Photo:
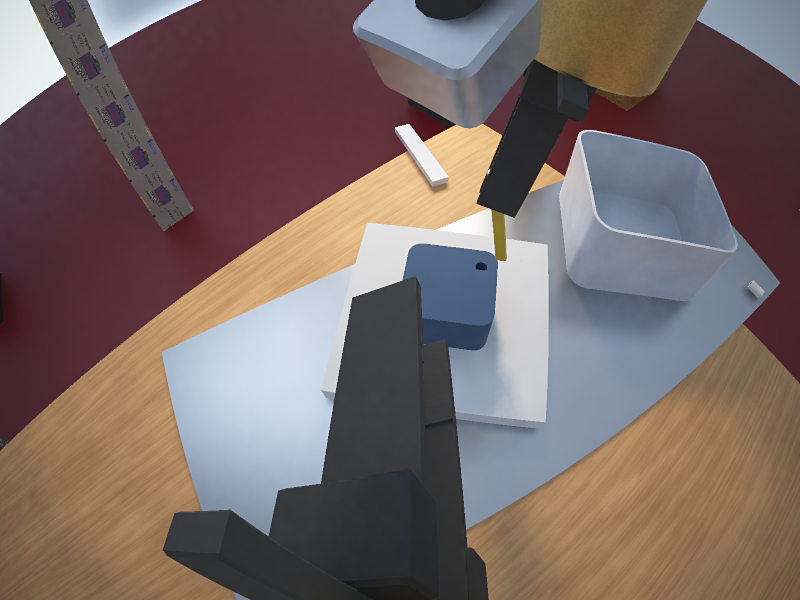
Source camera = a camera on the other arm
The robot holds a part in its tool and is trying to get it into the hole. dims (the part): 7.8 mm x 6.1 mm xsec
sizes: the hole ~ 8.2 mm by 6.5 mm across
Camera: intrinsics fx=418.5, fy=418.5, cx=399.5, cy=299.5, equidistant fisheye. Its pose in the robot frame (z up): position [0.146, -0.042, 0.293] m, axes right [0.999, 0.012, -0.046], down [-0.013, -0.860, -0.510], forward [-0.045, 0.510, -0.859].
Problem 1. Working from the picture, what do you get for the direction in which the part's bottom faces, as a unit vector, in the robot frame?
[0.18, -0.09, -0.98]
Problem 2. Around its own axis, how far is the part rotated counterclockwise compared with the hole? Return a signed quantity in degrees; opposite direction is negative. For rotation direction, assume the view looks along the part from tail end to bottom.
-6.3
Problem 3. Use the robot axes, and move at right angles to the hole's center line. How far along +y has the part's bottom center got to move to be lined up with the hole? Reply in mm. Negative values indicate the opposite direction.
1.6
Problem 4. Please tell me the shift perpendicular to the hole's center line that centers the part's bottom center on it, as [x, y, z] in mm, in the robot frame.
[-12.1, 1.6, 0.0]
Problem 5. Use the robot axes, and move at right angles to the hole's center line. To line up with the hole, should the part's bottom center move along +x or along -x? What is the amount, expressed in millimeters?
-x, 12.1 mm
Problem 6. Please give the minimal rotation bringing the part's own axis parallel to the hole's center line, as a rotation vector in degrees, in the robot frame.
[5, 11, 0]
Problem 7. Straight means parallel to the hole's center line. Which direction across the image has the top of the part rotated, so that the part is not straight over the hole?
Left
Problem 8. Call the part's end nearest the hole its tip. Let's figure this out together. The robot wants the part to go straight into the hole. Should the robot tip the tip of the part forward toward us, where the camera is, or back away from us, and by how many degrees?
Back away from us, 2.0 degrees.
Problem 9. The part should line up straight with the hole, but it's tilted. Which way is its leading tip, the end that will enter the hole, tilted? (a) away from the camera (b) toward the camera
b
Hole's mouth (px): (481, 267)
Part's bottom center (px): (501, 258)
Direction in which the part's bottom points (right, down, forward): [0.23, 0.57, 0.79]
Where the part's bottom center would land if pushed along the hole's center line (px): (498, 268)
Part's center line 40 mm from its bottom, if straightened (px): (511, 218)
